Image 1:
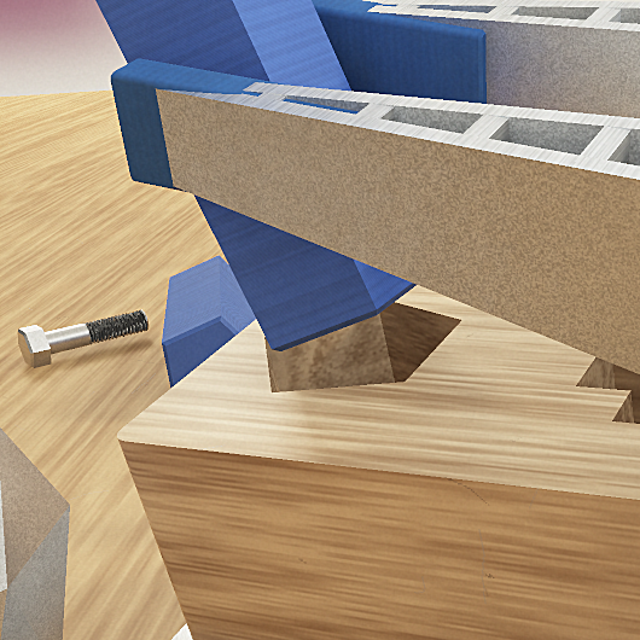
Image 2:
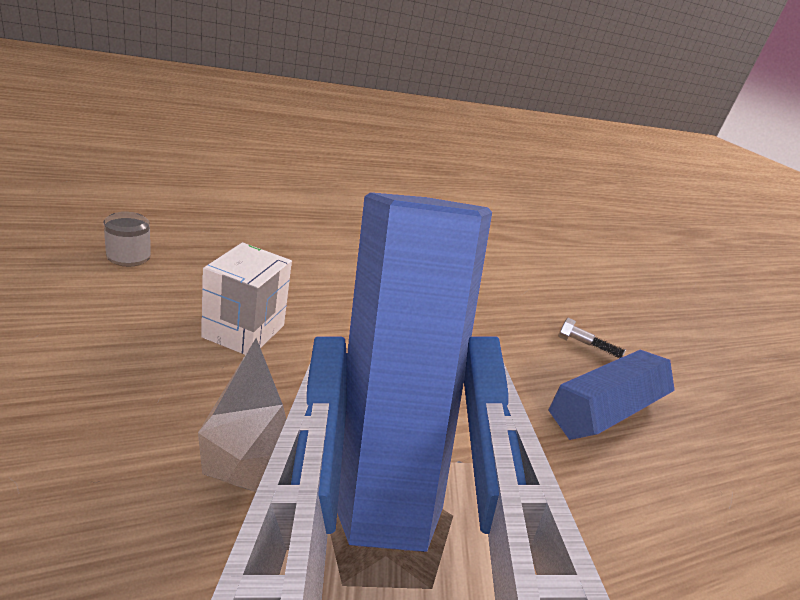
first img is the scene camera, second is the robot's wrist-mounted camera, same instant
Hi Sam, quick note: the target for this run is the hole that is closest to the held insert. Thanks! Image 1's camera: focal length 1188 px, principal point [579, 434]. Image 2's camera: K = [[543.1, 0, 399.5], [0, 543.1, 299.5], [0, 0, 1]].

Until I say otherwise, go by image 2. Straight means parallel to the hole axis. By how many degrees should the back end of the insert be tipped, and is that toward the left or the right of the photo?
4°, toward the left.
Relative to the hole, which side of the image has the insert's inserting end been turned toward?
Left
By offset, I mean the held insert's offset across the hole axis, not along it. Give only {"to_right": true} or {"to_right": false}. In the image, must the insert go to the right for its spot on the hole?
{"to_right": true}
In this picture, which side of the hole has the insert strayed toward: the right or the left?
It has strayed toward the left.
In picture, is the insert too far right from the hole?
No
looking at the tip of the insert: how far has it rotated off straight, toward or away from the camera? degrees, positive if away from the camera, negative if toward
-18°
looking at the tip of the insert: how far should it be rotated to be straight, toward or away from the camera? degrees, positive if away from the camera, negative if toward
+18°
